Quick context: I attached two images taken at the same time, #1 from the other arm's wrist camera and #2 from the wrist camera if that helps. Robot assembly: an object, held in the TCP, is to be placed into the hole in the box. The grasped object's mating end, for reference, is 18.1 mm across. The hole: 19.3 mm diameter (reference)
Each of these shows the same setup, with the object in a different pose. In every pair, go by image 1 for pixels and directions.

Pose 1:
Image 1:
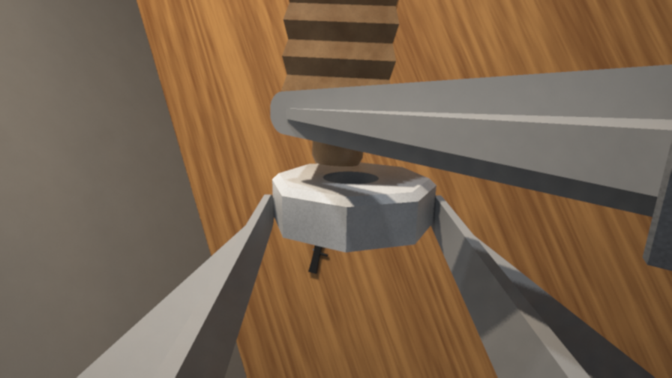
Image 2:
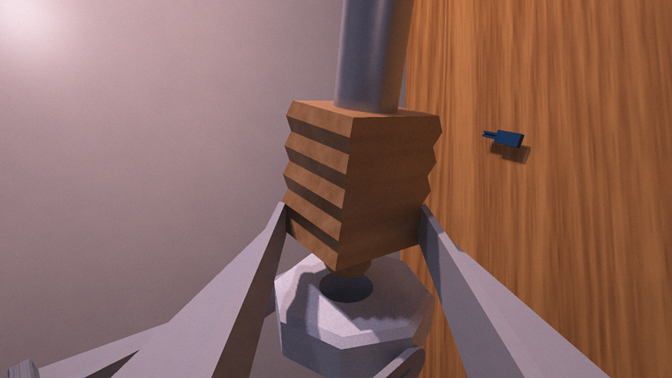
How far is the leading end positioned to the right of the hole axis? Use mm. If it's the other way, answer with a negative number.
-4.9
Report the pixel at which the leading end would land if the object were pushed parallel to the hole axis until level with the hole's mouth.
(336, 174)
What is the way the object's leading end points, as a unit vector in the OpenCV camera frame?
[-0.06, 0.98, 0.19]

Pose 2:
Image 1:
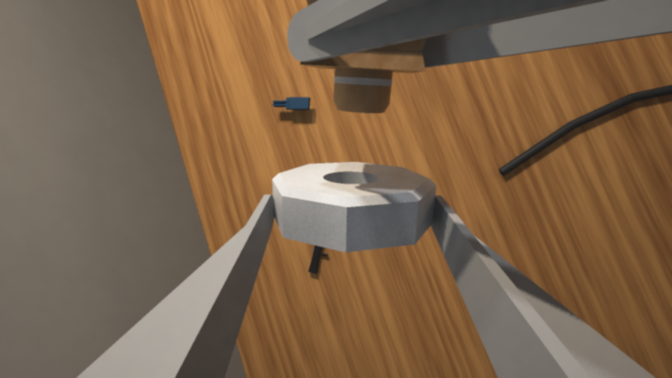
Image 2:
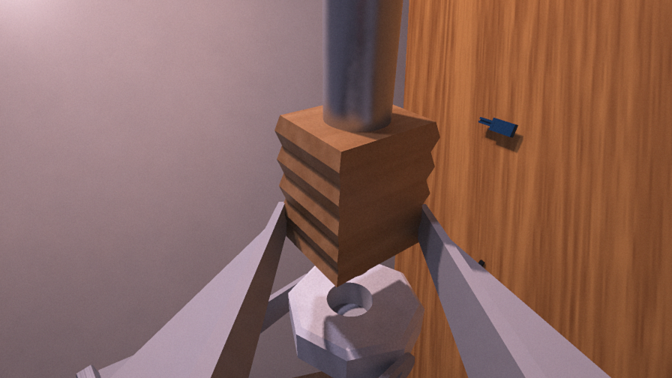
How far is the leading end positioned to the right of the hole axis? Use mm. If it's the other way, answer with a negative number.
2.7
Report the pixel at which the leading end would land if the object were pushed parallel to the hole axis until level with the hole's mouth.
(358, 179)
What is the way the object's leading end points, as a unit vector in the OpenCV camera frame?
[-0.05, 0.96, 0.29]

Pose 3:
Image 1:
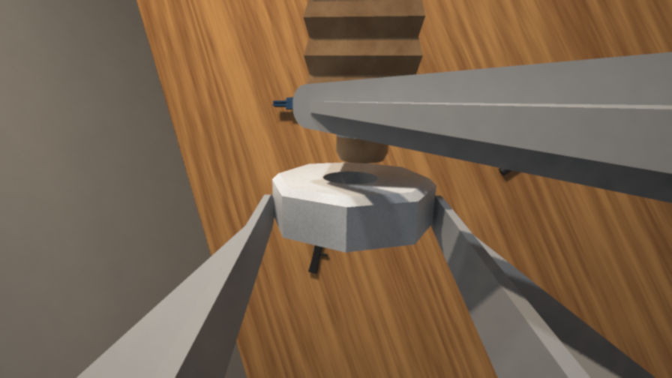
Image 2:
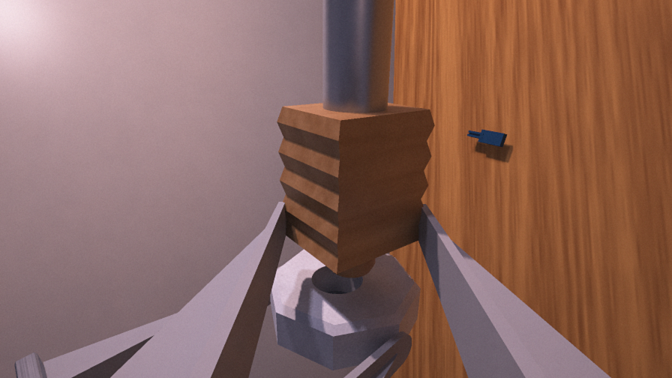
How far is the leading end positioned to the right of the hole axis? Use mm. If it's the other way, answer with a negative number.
3.6
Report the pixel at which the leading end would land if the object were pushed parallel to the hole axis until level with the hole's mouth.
(361, 175)
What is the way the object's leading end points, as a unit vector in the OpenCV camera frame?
[-0.01, 0.97, 0.26]

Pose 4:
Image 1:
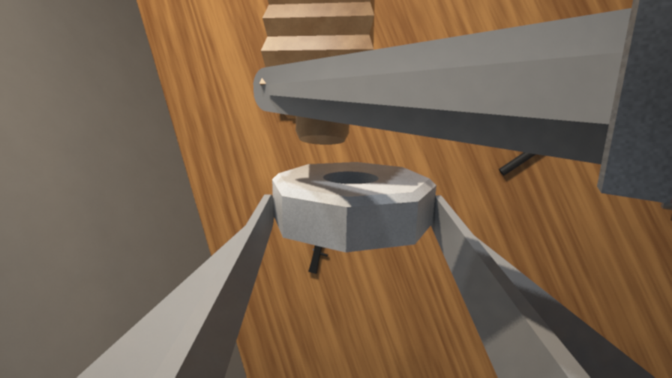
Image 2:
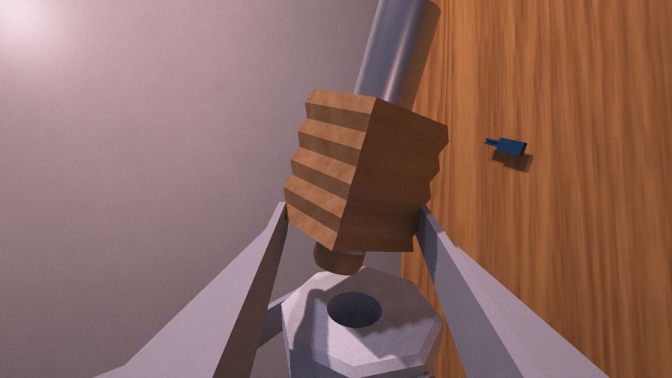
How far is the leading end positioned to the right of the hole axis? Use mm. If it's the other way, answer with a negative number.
-9.9
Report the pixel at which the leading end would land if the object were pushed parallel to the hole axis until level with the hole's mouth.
(322, 177)
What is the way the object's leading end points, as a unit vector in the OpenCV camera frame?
[-0.03, 1.00, -0.07]

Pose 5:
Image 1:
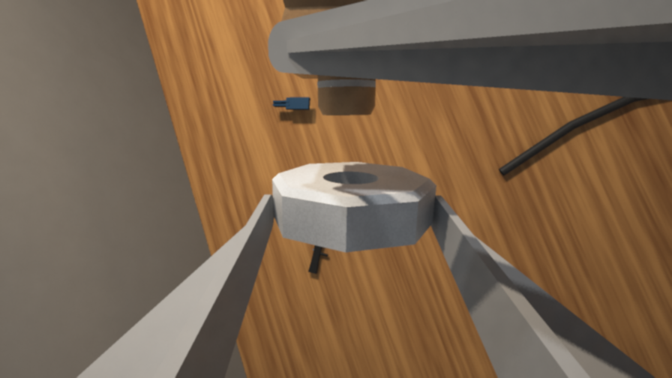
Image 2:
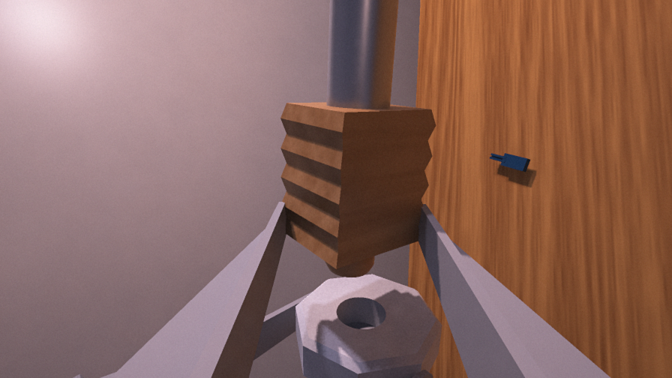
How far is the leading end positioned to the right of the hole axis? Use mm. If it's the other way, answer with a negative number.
-1.8
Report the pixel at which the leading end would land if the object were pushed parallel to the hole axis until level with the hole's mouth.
(345, 181)
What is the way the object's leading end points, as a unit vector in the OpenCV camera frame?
[0.01, 0.98, 0.21]

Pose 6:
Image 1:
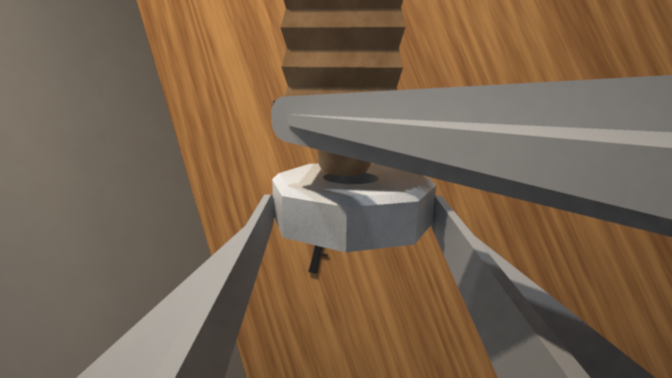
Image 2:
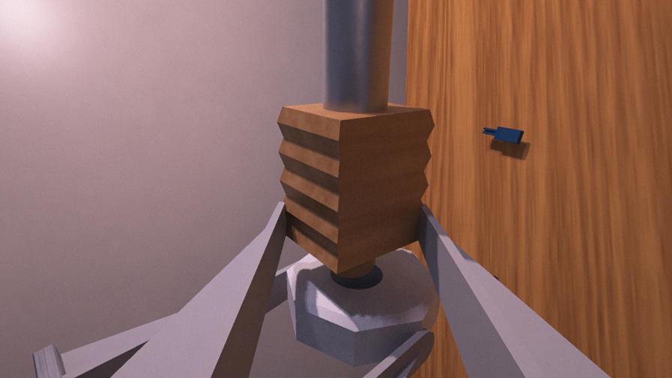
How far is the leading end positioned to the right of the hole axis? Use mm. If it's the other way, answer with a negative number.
-2.3
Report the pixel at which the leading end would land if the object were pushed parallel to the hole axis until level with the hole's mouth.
(344, 177)
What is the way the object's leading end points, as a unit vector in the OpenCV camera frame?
[-0.01, 0.97, 0.26]
